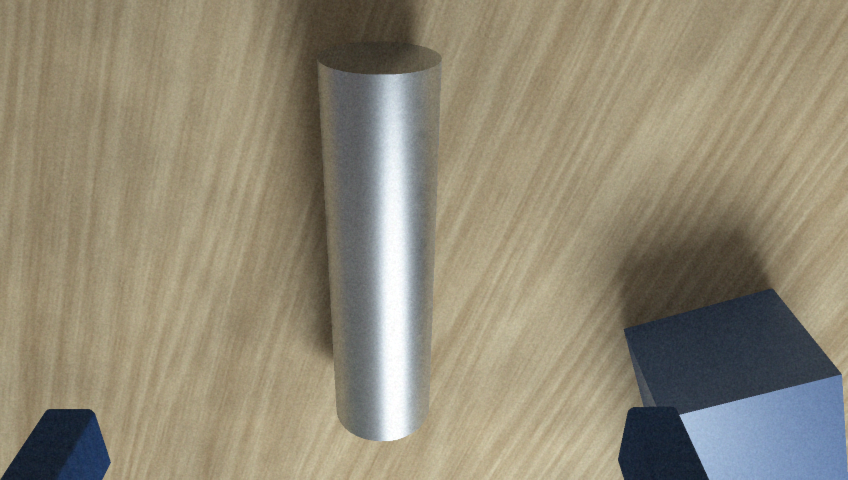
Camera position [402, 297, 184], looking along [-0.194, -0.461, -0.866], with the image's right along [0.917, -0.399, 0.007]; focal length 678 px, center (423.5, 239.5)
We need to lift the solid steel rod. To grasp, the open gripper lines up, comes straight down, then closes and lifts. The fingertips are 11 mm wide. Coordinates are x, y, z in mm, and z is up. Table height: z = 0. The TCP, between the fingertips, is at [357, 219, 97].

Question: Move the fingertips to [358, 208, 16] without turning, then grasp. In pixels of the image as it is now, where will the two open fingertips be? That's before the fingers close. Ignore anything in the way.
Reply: [245, 248] and [565, 247]

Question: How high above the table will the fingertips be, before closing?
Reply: 16 mm

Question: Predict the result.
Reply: It's held firmly, and lifts cleanly.

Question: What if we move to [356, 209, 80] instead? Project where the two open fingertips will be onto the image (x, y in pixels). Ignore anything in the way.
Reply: [163, 405] and [611, 403]
